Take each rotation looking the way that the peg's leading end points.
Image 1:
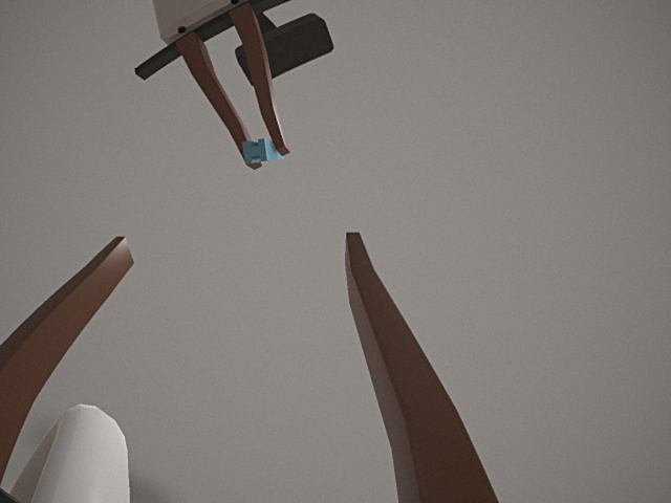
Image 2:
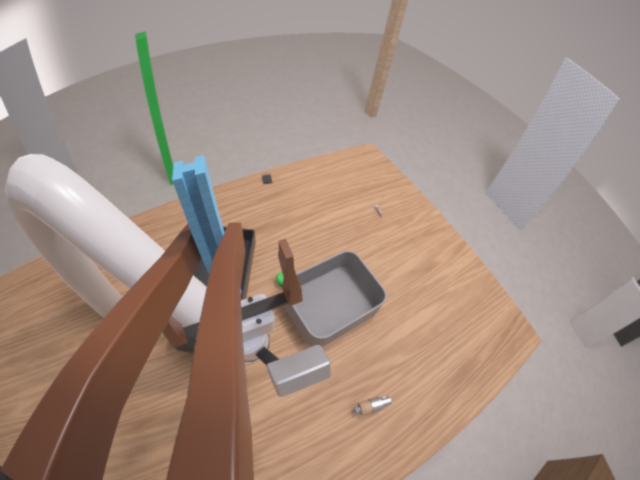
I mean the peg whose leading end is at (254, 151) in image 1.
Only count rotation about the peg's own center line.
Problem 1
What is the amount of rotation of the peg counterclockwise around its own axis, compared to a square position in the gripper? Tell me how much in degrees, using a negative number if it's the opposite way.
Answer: 17
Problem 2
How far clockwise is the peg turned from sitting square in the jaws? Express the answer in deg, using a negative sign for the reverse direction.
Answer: -17
